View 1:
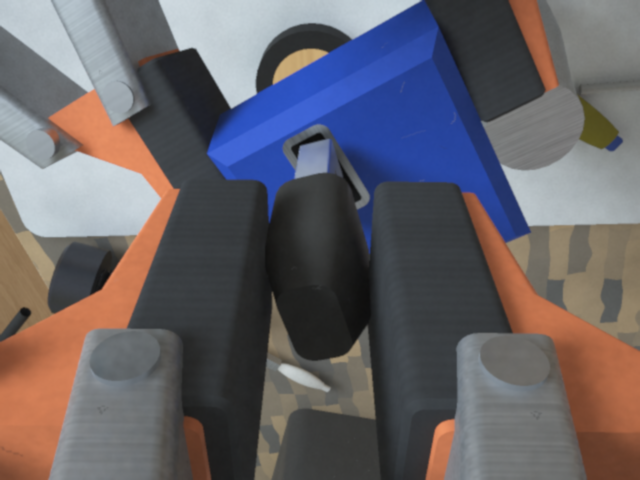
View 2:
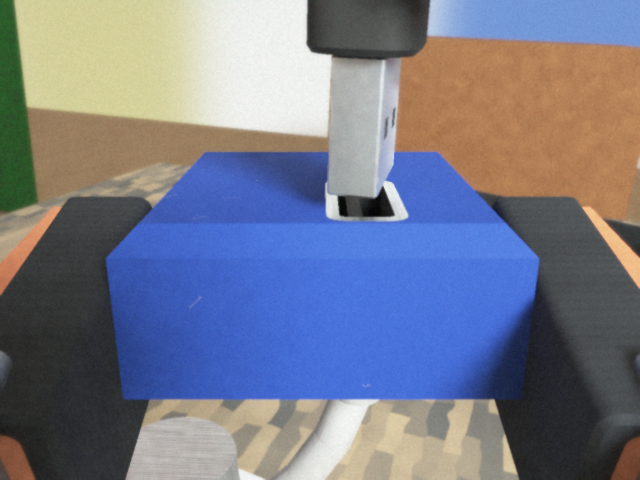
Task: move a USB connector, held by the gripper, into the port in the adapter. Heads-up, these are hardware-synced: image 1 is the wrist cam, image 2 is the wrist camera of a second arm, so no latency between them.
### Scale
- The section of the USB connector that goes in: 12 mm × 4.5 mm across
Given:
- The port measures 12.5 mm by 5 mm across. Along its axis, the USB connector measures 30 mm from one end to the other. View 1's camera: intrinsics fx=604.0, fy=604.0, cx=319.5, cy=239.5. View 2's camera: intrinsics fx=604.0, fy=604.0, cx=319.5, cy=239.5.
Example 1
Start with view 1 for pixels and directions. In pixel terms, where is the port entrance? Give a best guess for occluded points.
(327, 173)

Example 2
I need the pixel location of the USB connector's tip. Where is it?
(327, 179)

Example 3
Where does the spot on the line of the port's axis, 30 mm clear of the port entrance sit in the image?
(329, 317)

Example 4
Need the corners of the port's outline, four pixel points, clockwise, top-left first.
(289, 147), (320, 130), (363, 198), (333, 213)

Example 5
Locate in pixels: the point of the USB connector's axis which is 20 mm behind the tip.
(320, 264)

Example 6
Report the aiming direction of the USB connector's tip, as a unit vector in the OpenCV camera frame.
[0.05, -0.56, 0.83]

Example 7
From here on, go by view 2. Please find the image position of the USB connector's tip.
(362, 179)

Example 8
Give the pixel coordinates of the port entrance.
(362, 198)

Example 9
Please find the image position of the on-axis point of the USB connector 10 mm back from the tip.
(368, 73)

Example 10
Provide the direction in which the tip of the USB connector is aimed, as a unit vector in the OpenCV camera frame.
[-0.03, 0.93, 0.37]

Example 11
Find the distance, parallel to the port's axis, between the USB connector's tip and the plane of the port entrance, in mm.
2 mm

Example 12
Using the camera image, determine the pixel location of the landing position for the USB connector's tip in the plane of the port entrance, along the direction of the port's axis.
(362, 198)

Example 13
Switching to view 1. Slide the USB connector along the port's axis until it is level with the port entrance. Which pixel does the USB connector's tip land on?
(327, 173)

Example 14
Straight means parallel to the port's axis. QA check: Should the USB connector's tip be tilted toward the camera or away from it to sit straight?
The tip should be tilted 2° toward the camera.

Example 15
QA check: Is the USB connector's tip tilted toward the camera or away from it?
The tip is tilted 2° away from the camera.

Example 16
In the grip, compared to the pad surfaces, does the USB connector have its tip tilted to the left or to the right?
Right

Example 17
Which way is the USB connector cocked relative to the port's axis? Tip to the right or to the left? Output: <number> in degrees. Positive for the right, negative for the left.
3

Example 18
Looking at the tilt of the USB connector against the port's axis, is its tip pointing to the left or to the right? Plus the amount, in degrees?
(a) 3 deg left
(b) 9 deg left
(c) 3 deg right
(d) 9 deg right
c

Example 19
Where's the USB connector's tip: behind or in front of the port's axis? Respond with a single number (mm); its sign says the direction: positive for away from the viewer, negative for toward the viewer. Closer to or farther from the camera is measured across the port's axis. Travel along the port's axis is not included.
0

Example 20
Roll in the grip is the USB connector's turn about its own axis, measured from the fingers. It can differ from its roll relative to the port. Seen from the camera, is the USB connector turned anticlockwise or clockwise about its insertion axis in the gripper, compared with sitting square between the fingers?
Anticlockwise

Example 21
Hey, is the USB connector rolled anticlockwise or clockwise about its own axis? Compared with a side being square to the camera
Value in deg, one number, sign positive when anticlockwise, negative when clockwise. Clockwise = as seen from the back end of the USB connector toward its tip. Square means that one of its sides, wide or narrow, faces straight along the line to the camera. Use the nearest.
20

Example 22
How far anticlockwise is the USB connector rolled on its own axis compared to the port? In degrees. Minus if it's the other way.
-14

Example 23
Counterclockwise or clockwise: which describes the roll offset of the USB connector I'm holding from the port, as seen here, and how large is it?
Clockwise, 14°.

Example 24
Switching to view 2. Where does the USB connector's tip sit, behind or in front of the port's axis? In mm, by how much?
0 mm

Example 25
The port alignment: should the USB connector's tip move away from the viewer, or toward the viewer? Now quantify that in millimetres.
0 mm
